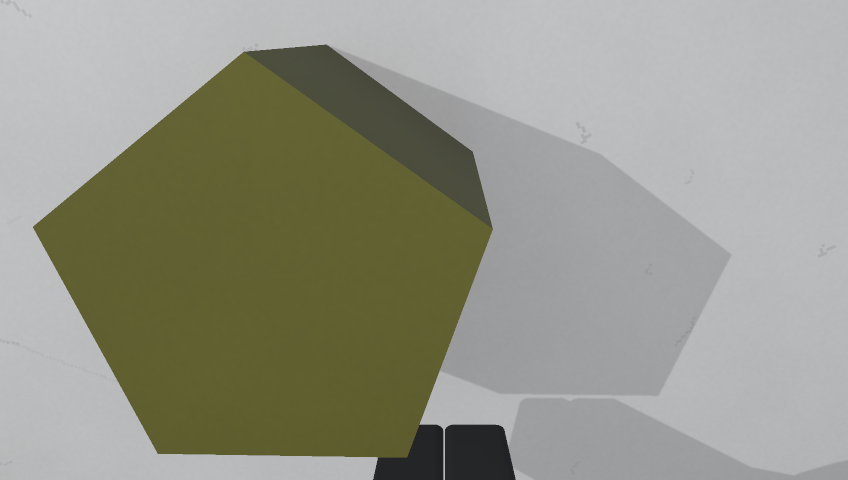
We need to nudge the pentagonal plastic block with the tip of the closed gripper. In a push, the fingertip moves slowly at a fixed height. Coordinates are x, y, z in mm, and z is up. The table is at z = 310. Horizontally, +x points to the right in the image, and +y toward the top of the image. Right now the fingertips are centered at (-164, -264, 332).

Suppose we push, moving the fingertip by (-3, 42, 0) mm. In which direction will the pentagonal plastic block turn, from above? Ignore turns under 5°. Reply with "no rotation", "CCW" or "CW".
CCW
